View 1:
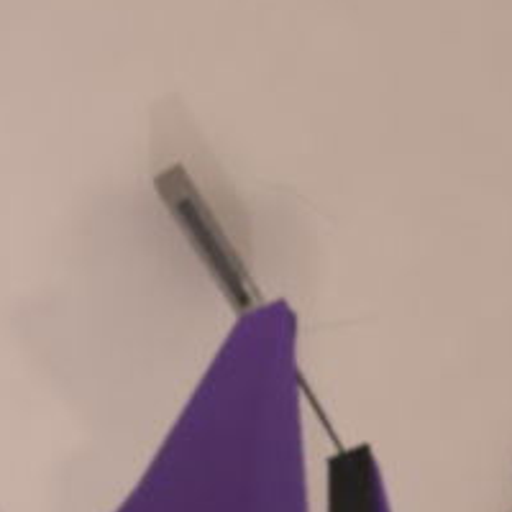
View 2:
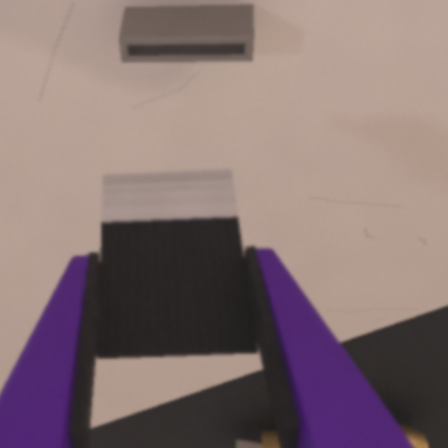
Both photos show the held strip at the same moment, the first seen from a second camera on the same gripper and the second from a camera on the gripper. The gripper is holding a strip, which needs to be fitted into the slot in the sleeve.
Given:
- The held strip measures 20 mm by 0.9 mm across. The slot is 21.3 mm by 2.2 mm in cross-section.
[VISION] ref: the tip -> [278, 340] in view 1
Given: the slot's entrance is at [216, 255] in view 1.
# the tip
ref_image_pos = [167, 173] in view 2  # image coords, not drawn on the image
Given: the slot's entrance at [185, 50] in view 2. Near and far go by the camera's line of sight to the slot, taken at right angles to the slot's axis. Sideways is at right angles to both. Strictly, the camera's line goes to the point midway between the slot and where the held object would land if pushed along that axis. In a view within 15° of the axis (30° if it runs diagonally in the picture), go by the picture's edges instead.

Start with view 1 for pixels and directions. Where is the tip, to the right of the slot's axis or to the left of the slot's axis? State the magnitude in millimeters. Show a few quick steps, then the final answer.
Tip at [278, 340], slot at [216, 255]
Gap along the axis ≈ 30.7 mm
Pushed straight in, it lands at [231, 256]
Its miss has a component of 12.7 px right
Scale that way ≈ 6.12 px/mm
Offset = 12.7 / 6.12 = 2.1 mm
Final answer: Right, 2.1 mm
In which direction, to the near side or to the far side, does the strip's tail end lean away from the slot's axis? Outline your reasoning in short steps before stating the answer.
If it were straight, the strip would be seen about 31° from end-on
It's seen about 25° from end-on
Its tail end leans 31 - 25 = 6° to the near side, so its tip points to the far side
Final answer: Near side
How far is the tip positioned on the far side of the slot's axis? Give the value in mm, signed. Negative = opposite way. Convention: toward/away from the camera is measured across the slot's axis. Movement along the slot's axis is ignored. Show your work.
View 1: tip at [278, 340], slot at [216, 255]
View 2: tip at [167, 173], slot at [185, 50]
Let g be the gap along the axis, d the offset away from view 1's camera, and s the offset to the right in view 1
s ≈ 2.1 mm
In view 1 it looks 14.2 mm out along the axis: 0.42 g + 0.91 d - 0.01 s = 14.2
In view 2 it looks 18.4 mm out along the axis: 0.54 g + 0.03 d + 0.84 s = 18.4
Solving: g = 30.7 mm, d = 1.4 mm
Final answer: 1.4
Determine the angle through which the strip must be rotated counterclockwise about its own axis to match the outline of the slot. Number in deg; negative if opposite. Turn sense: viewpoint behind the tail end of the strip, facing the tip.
2
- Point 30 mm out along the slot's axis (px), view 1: [260, 337]
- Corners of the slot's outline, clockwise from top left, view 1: [176, 205], [188, 197], [253, 301], [242, 308]
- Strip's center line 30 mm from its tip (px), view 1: [333, 436]
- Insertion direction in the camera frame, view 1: [-0.29, -0.55, 0.79]
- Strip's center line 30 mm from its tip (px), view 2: [176, 336]
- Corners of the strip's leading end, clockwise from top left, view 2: [102, 174], [231, 168], [231, 173], [103, 178]
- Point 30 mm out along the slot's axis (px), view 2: [176, 161]
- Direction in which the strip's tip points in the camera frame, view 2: [-0.01, -0.77, 0.63]
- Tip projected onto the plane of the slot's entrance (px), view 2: [177, 60]
